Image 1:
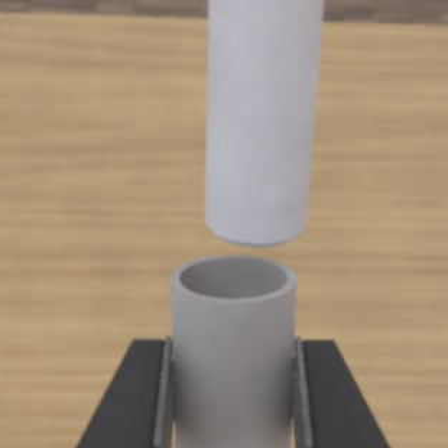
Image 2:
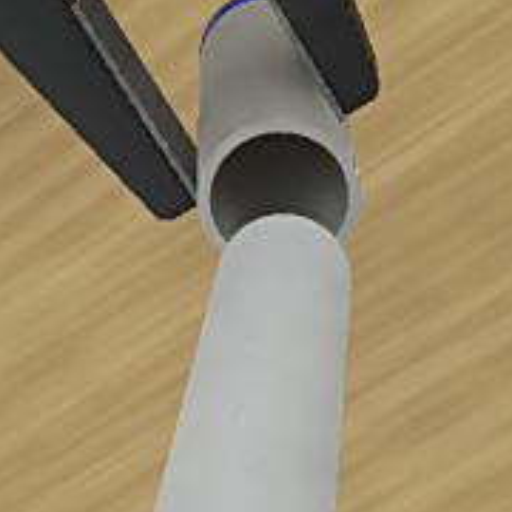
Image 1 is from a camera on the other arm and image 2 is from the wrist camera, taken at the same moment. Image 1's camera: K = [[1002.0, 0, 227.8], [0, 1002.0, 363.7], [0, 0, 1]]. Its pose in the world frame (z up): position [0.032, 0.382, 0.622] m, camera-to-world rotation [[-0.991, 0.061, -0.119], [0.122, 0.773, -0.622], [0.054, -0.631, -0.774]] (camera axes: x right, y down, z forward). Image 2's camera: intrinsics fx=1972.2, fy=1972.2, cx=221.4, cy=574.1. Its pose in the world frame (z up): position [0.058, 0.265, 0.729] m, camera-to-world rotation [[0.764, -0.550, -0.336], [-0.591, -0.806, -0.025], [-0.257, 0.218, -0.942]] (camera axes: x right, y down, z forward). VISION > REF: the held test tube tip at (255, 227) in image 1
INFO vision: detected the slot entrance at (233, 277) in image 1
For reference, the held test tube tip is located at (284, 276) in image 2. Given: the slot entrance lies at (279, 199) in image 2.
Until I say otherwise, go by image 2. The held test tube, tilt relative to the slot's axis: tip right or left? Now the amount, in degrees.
5° right
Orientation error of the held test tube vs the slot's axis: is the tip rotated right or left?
right
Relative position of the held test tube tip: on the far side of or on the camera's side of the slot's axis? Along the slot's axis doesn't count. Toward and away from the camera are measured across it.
far side
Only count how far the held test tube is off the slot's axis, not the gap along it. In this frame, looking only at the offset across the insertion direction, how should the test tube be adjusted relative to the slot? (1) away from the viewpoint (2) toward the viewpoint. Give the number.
2
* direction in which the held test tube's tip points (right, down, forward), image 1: [-0.03, 0.83, 0.55]
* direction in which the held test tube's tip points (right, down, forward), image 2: [0.08, -0.45, 0.89]
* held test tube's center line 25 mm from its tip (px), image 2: (270, 362)
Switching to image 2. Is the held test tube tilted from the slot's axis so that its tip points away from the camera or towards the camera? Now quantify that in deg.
5° away
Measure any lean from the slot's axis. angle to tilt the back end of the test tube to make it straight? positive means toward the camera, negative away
-5°
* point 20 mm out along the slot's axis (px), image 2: (285, 275)
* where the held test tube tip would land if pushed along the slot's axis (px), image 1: (255, 262)
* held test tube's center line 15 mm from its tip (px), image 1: (260, 122)
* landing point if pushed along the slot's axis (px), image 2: (283, 257)
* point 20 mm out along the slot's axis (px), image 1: (233, 130)
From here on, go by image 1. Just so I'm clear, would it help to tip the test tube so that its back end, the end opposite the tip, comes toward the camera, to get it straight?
No
